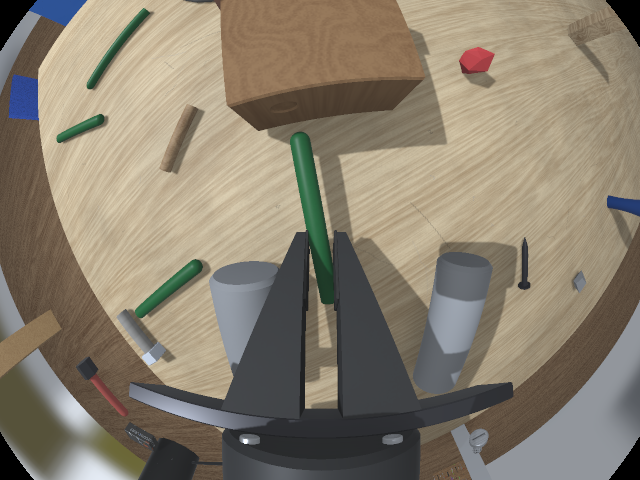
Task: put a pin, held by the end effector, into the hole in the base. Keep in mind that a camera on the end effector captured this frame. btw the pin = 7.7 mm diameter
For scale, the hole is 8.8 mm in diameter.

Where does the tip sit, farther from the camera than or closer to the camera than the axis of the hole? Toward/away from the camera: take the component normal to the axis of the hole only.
Farther
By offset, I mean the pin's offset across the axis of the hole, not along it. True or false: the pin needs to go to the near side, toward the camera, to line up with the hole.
True
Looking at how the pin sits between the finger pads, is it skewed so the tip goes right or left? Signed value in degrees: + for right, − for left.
-10
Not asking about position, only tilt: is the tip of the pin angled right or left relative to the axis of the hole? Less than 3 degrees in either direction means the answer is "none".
none
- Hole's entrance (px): (284, 107)
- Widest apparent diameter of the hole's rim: 26 px
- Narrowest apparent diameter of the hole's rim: 9 px
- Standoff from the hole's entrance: 7 mm
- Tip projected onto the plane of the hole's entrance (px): (295, 114)
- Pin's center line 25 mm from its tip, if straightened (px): (310, 196)
